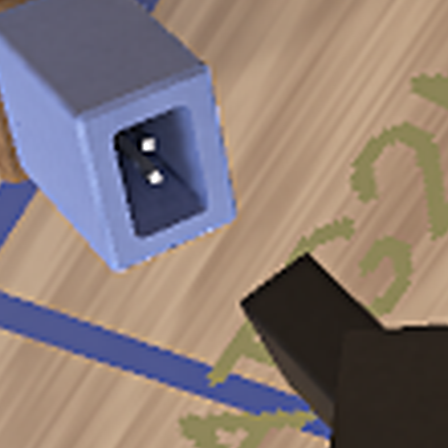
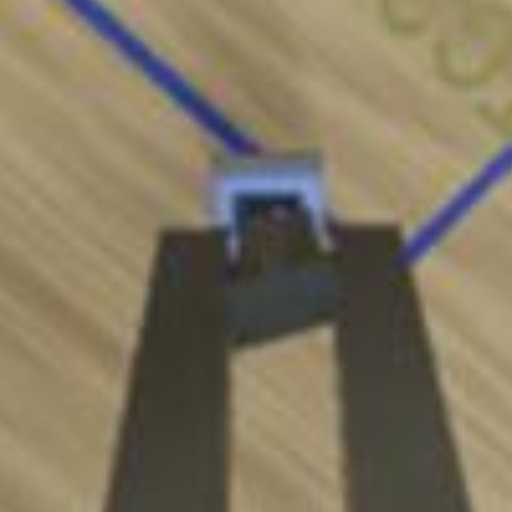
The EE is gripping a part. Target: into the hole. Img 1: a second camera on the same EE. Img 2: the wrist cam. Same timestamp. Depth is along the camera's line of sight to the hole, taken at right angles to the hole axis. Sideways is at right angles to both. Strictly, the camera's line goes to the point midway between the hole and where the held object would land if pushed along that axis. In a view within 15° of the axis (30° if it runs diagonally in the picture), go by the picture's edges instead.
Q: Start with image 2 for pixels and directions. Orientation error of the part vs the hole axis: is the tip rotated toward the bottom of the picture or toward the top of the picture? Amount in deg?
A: 0°
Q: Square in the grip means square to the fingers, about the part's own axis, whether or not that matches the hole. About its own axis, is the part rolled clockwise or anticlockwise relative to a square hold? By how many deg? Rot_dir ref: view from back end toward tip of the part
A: Anticlockwise, 15°
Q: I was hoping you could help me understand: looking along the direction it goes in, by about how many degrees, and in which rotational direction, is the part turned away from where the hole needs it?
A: 15° counterclockwise
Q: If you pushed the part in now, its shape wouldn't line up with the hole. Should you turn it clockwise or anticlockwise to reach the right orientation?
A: Turn it clockwise.
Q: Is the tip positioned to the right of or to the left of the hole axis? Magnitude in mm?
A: Right, 1.4 mm
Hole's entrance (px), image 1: (162, 172)
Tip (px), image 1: (296, 317)
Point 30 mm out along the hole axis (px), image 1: (415, 432)
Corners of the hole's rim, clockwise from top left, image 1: (110, 134), (188, 101), (210, 209), (136, 242)
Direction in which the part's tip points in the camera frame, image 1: [-0.55, -0.52, 0.65]
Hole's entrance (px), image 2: (267, 215)
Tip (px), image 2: (280, 239)
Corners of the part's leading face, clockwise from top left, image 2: (234, 227), (312, 204), (326, 252), (249, 274)
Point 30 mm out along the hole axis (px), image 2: (266, 274)
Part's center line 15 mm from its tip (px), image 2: (281, 272)
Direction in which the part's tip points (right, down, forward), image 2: [-0.02, -0.16, 0.99]
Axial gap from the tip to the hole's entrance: 16.0 mm
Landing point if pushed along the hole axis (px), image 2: (280, 212)
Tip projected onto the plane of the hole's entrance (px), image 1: (171, 188)
